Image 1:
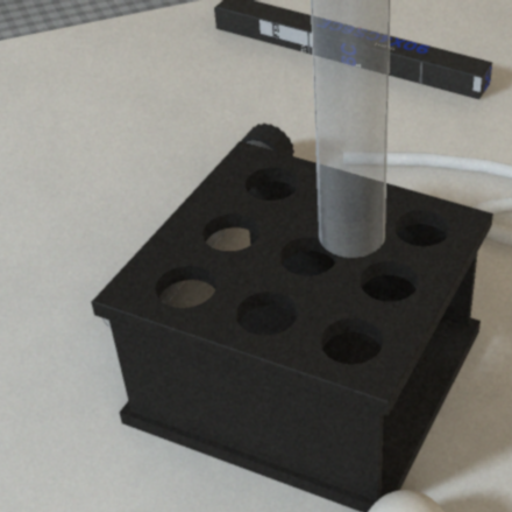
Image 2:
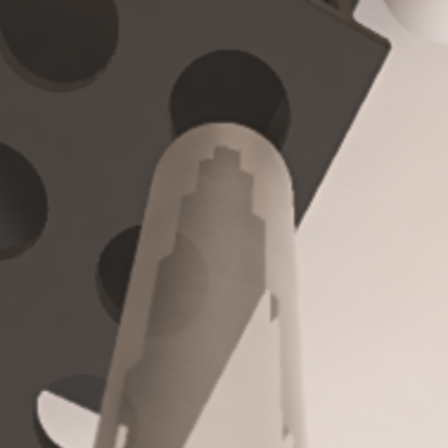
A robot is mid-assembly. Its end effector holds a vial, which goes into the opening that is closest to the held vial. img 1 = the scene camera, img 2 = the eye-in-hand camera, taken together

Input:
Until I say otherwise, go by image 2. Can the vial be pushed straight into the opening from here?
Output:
Yes. It's lined up and straight, so guide it straight in.
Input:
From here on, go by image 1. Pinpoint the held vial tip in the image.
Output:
(352, 237)
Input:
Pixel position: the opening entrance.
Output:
(351, 340)
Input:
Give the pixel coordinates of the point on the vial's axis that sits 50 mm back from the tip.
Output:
(351, 81)
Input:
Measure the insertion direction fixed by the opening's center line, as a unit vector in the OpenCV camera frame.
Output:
[-0.05, 0.72, 0.69]
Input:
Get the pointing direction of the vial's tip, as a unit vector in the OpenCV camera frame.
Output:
[-0.05, 0.73, 0.68]
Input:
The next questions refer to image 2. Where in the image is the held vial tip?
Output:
(222, 195)
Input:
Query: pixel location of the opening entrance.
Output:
(228, 116)
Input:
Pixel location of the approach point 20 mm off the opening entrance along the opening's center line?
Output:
(226, 152)
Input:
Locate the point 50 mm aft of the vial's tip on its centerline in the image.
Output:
(210, 348)
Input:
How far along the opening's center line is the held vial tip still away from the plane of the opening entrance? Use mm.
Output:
41 mm
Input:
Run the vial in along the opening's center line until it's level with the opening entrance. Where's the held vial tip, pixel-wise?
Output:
(227, 114)
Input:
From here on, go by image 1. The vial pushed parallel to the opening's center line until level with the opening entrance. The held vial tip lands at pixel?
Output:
(352, 340)
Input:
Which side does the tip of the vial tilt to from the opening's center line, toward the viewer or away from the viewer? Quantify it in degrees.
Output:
0 deg
